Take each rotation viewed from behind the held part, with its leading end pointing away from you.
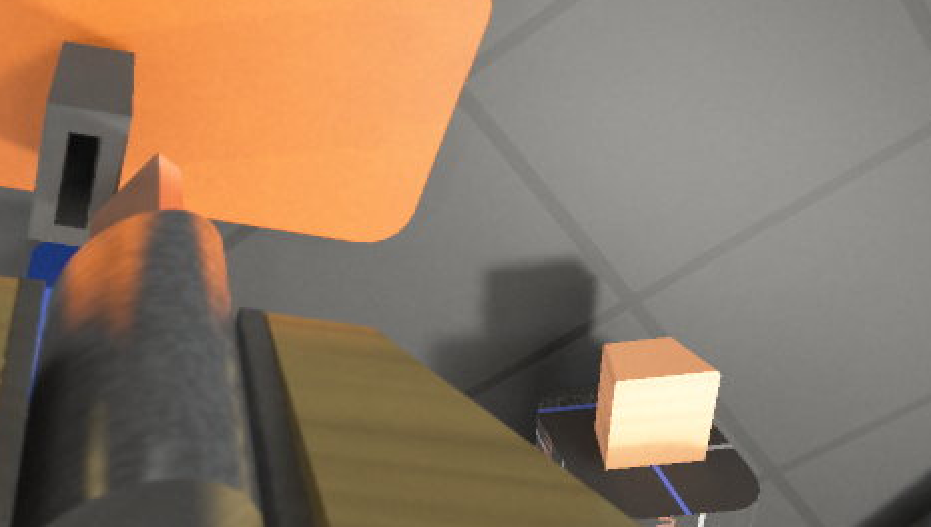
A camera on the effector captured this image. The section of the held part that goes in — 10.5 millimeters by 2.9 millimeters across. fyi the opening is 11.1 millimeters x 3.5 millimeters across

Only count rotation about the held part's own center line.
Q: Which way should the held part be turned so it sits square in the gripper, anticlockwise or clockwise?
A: anticlockwise
